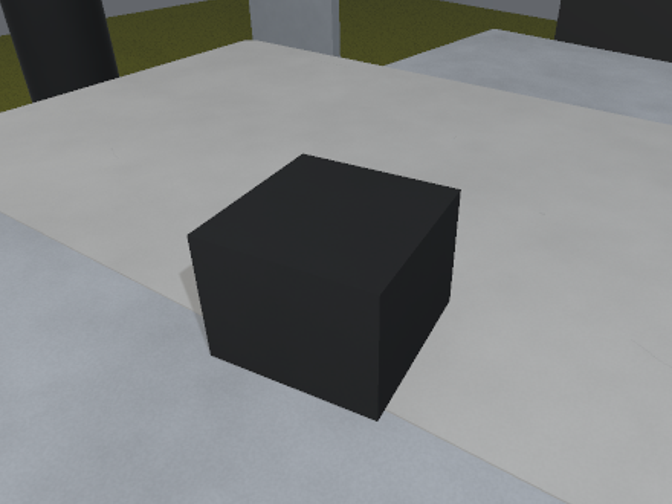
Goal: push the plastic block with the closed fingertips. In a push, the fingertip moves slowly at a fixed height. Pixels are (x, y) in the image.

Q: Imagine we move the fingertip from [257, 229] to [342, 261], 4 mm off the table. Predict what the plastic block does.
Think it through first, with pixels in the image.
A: In the image, it goes mostly right.
The center of mass is at [335, 272]. Projected to the push's height, it's at [337, 316].
The push's line passes above the center of mass.
Pushing right, above the center of mass, turns it clockwise.
Answer: It slides, and turns clockwise by about 35° (seen from above).
